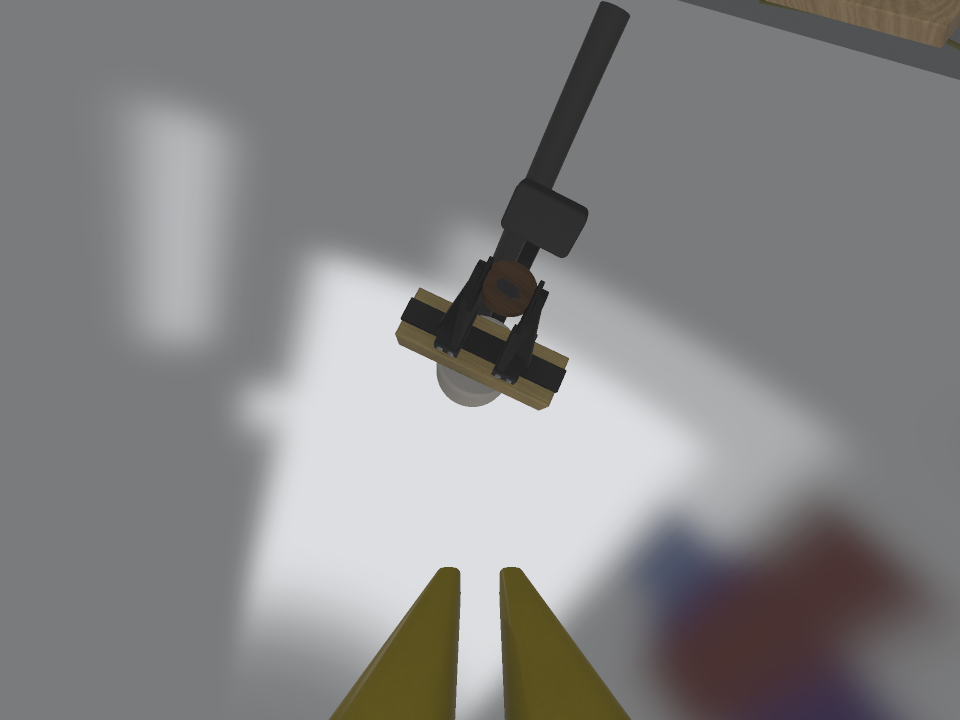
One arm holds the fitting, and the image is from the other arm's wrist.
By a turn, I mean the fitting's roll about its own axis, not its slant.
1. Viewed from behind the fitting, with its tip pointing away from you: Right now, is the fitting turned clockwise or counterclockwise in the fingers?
counterclockwise
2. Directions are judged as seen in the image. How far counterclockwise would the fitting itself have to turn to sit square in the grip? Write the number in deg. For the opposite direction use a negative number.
11
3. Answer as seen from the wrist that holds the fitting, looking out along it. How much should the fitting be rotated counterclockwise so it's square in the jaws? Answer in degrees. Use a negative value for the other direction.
-11
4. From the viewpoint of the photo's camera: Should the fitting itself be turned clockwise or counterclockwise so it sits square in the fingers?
counterclockwise
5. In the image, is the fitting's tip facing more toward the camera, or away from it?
toward
